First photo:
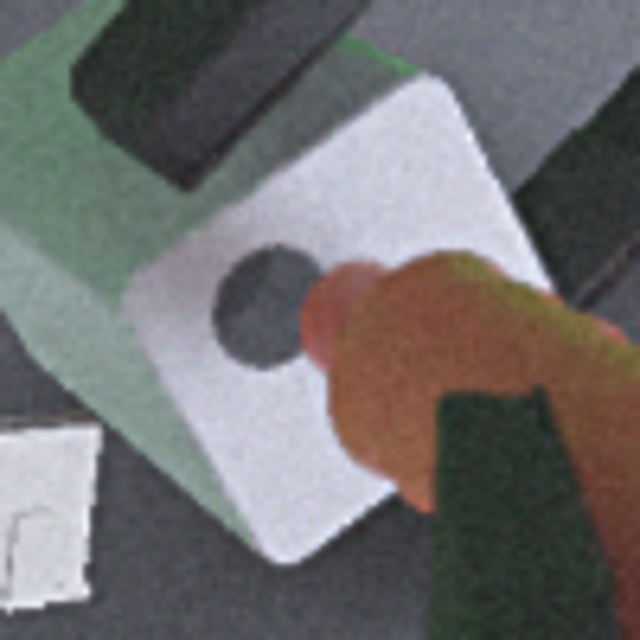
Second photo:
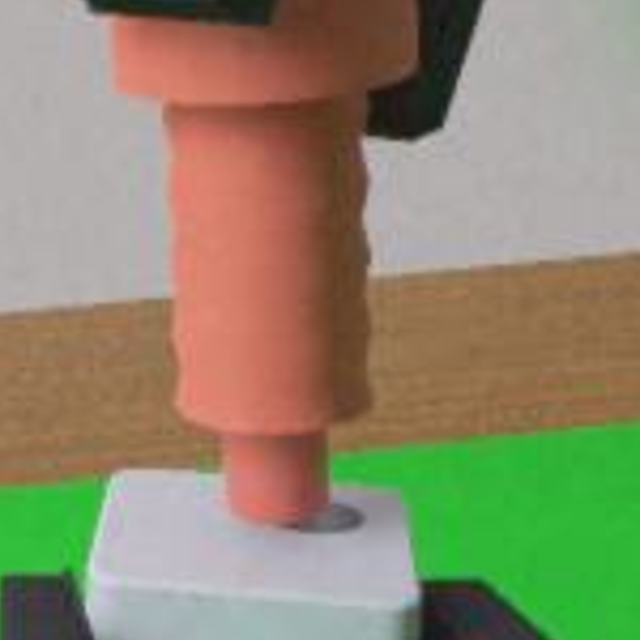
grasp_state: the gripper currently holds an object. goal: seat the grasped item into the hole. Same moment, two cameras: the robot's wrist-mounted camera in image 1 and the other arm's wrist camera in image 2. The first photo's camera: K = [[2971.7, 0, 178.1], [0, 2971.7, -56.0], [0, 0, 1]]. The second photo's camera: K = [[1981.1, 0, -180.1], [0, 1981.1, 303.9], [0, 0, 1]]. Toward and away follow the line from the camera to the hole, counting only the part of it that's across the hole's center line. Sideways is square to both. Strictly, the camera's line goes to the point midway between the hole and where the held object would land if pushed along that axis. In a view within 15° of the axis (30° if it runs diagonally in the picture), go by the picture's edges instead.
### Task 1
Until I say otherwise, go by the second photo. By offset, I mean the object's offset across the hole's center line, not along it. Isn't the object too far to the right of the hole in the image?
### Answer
No
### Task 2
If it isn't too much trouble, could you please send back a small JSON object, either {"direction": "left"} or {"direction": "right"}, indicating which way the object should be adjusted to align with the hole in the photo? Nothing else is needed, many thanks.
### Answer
{"direction": "right"}
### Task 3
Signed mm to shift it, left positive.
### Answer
-3.0 mm
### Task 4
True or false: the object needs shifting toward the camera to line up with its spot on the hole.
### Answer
False
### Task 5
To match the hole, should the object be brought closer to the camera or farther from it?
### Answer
Farther
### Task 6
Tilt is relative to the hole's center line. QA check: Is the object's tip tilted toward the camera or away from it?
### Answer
The tip is tilted 3.4° away from the camera.
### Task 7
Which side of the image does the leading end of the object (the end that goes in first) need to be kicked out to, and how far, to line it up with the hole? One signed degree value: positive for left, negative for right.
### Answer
5.2°
